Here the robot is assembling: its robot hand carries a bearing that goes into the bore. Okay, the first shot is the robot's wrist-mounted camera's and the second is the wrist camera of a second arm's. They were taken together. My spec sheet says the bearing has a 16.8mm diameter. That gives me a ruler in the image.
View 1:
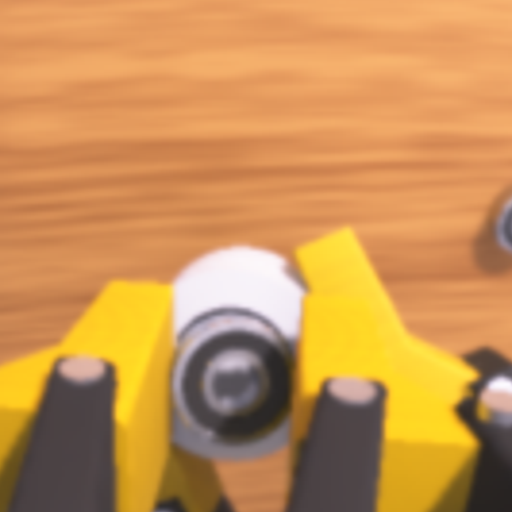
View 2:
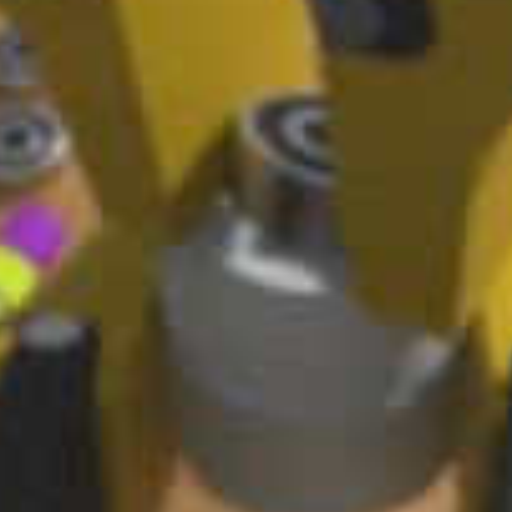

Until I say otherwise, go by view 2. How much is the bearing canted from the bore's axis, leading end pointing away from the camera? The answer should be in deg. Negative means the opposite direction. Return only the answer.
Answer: 1
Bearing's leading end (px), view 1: (229, 375)
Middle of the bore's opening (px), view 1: (231, 367)
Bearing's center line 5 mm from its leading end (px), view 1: (235, 382)
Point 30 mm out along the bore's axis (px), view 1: (210, 440)
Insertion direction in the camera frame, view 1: [0.10, -0.25, 0.96]
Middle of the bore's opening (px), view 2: (319, 234)
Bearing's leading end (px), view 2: (319, 197)
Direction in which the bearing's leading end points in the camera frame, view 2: [-0.21, 0.77, 0.61]
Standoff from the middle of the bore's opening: 3.8 mm
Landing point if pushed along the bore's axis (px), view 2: (319, 234)
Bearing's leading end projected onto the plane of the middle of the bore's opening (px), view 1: (231, 368)
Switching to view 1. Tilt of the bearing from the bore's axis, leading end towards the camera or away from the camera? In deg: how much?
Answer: 8° away
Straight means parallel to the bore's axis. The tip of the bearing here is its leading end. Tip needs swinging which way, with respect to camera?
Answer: Toward the camera.
